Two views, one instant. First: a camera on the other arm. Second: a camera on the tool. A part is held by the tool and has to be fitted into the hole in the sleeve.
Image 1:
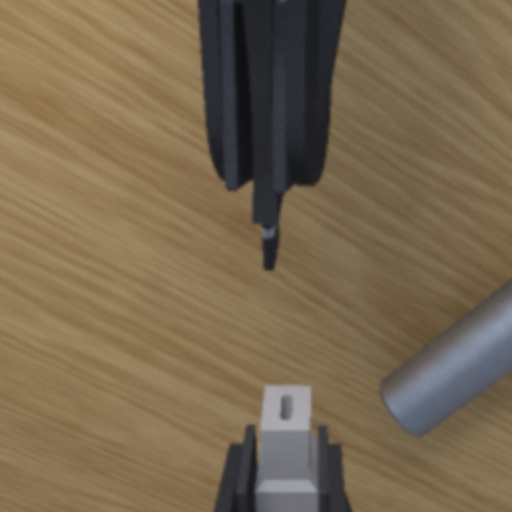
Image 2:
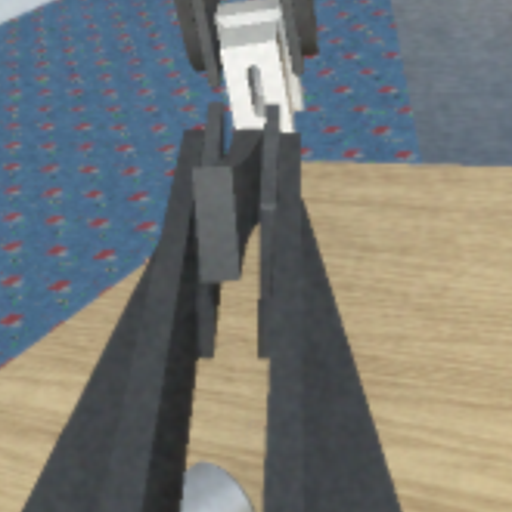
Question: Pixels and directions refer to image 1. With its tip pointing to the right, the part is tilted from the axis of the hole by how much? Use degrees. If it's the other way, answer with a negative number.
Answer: 0
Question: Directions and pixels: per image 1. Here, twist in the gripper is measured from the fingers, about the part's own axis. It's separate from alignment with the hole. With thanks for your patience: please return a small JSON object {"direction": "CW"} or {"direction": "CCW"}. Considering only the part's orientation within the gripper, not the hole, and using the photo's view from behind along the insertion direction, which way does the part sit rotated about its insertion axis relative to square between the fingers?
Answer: {"direction": "CCW"}
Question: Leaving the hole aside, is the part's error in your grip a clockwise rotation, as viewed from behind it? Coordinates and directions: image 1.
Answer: No
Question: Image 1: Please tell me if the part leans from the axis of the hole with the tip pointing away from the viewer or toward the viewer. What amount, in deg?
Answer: 16° away
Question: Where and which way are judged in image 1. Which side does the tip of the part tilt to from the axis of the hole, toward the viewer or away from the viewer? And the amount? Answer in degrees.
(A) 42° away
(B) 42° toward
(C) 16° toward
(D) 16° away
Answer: D
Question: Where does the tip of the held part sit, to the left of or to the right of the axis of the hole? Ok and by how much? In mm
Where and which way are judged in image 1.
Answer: 2 mm left
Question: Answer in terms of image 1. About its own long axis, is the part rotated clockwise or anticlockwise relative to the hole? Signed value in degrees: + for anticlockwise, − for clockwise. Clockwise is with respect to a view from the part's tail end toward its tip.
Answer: -4
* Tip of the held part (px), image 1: (271, 255)
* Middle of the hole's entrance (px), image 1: (286, 407)
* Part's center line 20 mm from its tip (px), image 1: (267, 152)
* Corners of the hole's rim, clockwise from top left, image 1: (281, 394), (293, 394), (291, 420), (279, 420)
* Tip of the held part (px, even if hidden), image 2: (261, 162)
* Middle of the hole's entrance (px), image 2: (256, 91)
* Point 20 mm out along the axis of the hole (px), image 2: (252, 136)
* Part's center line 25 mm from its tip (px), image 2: (242, 188)
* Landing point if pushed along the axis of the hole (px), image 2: (267, 87)
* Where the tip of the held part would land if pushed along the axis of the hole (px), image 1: (277, 408)
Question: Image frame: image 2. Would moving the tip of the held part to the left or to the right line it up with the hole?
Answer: Left
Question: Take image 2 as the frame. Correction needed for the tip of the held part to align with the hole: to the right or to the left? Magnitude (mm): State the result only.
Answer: 2 mm left
